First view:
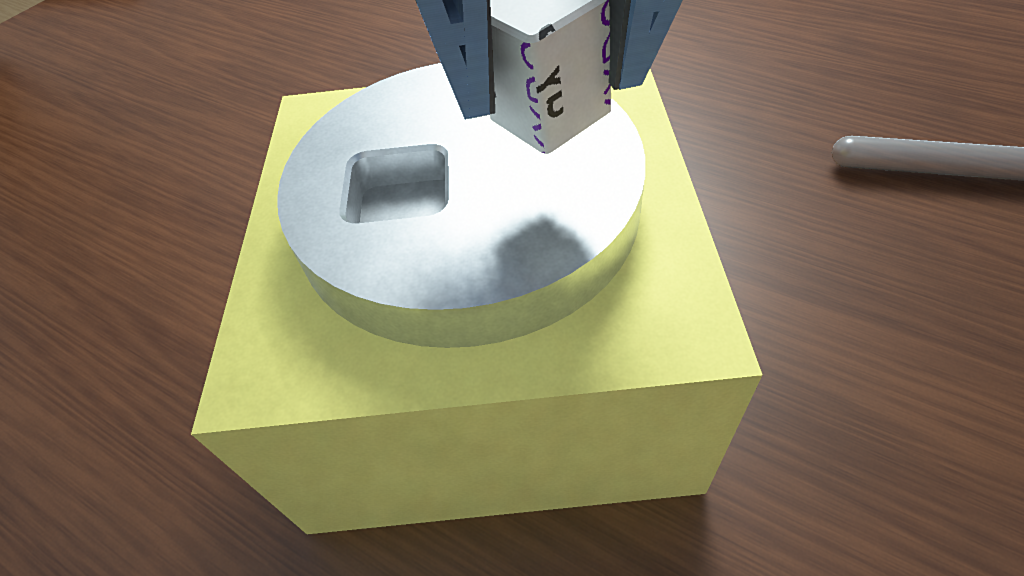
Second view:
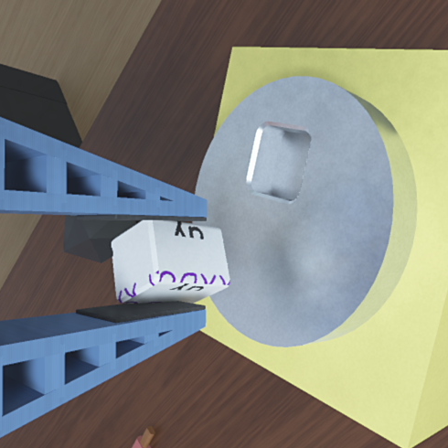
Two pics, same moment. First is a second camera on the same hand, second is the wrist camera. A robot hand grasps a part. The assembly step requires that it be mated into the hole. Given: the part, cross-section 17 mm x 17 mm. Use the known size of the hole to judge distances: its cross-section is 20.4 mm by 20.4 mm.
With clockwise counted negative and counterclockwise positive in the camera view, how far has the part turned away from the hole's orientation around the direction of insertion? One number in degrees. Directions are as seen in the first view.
+36°

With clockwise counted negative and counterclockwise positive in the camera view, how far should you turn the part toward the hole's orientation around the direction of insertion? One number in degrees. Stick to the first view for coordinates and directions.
-36°

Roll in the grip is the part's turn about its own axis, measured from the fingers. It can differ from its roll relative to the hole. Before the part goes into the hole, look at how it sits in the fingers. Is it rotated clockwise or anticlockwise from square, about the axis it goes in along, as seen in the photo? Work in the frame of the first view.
It's rotated anticlockwise from square.

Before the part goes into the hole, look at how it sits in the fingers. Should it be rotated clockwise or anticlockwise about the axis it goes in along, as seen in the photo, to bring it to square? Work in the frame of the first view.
It should be rotated clockwise.

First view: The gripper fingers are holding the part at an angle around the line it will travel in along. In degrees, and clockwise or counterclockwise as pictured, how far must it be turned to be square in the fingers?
23 degrees, clockwise

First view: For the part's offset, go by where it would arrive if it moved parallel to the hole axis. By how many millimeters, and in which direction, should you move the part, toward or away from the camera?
6 mm away from the camera

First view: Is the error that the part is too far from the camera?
No

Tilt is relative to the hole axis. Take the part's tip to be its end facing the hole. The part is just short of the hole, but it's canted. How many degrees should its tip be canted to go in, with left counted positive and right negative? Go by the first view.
+4°

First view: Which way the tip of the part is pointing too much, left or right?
It points too much to the right.

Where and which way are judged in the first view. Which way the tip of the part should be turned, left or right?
It should be turned to the left.

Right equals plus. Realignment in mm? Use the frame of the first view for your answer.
-32 mm

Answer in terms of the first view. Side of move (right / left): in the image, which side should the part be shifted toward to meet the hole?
Left
